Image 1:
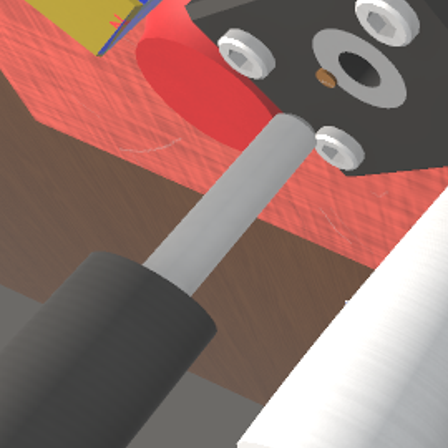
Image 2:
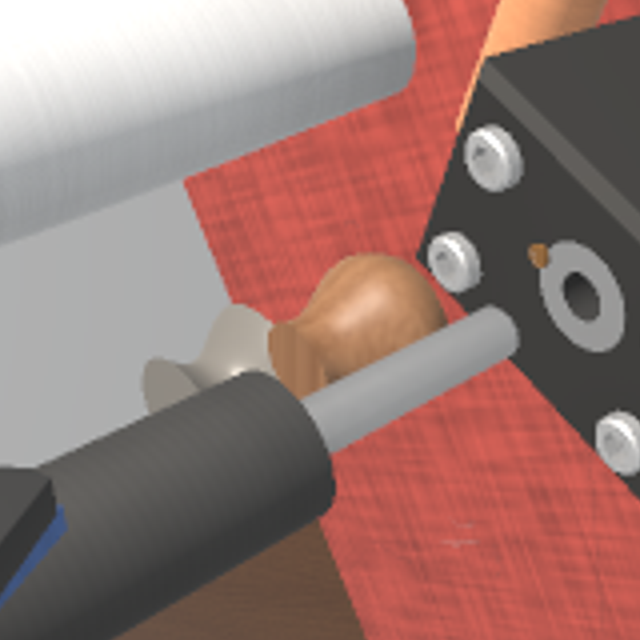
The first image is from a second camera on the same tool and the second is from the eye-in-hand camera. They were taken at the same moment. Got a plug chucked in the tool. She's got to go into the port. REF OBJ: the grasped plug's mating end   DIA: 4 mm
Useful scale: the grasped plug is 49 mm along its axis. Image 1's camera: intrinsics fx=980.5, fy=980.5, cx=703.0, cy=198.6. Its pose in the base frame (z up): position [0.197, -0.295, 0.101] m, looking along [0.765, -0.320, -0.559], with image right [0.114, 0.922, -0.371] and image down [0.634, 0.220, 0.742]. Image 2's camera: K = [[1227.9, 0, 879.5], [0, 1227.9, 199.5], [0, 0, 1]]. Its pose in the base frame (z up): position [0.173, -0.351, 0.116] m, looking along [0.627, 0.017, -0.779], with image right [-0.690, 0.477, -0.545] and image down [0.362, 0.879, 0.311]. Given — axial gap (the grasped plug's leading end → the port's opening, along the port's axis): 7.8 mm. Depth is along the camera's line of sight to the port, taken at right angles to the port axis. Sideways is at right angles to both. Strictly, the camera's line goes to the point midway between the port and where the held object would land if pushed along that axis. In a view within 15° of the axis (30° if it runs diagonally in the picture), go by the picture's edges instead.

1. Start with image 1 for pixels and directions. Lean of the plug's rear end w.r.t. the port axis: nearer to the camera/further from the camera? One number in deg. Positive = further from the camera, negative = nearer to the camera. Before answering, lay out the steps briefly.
If it were straight, the plug would be seen about 65° from end-on
It's seen about 63° from end-on
Its rear end leans 65 - 63 = 2° nearer to the camera, so its tip points further from the camera
Final answer: -2
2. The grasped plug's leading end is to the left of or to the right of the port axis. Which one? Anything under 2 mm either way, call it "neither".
neither
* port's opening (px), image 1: [359, 69]
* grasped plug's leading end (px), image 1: [300, 126]
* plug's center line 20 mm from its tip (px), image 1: [135, 317]
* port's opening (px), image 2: [581, 297]
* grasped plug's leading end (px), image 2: [504, 328]
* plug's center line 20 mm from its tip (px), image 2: [251, 460]
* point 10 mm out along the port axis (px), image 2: [480, 348]
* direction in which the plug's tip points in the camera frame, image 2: [0.53, -0.32, 0.79]
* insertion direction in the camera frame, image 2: [0.55, -0.31, 0.78]
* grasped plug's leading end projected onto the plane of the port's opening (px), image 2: [582, 289]
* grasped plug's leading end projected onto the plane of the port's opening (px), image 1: [353, 64]
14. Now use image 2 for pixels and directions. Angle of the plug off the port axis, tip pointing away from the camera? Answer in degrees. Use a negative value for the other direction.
1
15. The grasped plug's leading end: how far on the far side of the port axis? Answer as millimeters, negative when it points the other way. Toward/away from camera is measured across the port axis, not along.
-0.5
